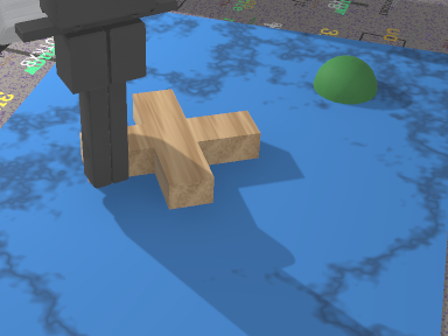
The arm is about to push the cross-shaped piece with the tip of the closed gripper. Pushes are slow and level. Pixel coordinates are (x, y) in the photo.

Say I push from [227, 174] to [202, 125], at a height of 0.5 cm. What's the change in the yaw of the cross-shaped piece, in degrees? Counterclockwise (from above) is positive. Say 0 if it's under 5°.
38

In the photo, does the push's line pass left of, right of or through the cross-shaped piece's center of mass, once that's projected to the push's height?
Right of it

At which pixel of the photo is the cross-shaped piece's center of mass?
[170, 145]

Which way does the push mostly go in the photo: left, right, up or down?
up
